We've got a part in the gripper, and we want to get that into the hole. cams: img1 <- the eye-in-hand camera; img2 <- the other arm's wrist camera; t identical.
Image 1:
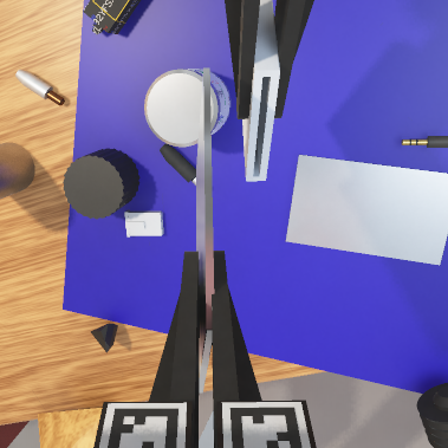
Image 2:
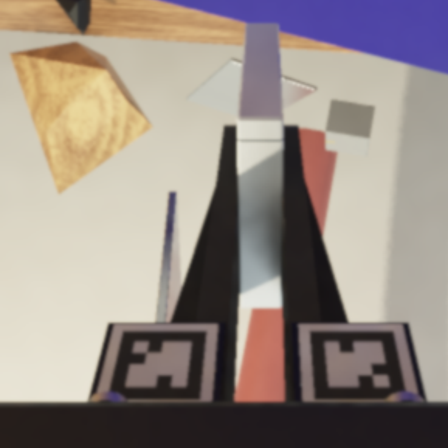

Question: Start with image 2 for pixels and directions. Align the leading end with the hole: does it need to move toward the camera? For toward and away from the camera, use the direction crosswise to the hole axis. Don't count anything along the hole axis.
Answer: No
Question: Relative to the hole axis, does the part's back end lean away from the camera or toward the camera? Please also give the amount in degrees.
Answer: 0°
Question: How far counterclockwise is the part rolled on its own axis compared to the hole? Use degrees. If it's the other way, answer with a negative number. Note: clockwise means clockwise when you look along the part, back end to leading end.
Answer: -4
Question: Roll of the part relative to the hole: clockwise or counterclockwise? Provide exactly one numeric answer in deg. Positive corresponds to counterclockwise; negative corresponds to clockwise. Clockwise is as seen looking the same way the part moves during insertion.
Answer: -4
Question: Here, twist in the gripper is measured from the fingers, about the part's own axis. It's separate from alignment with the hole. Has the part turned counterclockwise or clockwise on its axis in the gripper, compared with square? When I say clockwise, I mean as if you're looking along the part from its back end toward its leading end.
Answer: Clockwise
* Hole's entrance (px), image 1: x=260, y=132
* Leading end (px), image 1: x=202, y=124
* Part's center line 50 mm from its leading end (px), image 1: x=203, y=239
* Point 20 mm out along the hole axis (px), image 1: x=264, y=174
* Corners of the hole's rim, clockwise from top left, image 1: x=262, y=77, x=270, y=76, x=259, y=176, x=252, y=177
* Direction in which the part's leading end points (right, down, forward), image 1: [0.00, -0.86, 0.51]
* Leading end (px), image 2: x=167, y=247
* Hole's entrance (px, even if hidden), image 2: x=261, y=227
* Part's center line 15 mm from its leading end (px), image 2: x=170, y=299
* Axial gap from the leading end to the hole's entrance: 2 mm
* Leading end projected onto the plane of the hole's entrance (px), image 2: x=166, y=242
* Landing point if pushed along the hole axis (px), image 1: x=202, y=121
